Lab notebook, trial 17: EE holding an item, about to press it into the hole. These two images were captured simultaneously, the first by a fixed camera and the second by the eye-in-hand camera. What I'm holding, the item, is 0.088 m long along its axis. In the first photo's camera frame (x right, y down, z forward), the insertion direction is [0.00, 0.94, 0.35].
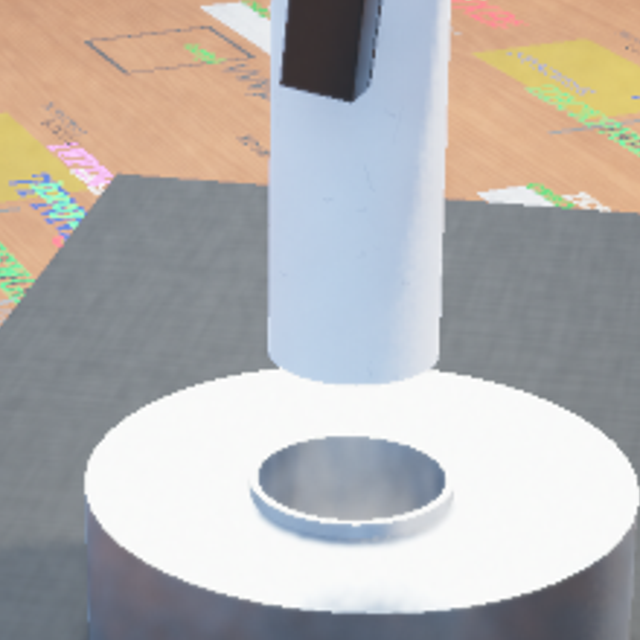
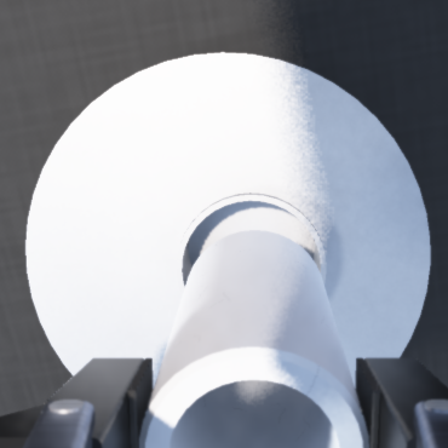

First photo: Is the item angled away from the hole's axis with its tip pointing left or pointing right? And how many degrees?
0°
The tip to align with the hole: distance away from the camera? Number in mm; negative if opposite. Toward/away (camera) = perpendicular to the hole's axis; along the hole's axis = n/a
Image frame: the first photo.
+1
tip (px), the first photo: (353, 351)
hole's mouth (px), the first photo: (351, 476)
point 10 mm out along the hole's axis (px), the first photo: (352, 435)
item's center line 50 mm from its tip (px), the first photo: (358, 131)
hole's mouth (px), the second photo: (251, 270)
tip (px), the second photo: (255, 299)
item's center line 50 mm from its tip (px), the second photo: (254, 369)
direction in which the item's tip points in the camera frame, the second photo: [0.00, -0.35, 0.94]
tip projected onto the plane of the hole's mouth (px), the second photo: (255, 269)
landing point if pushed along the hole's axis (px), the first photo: (350, 479)
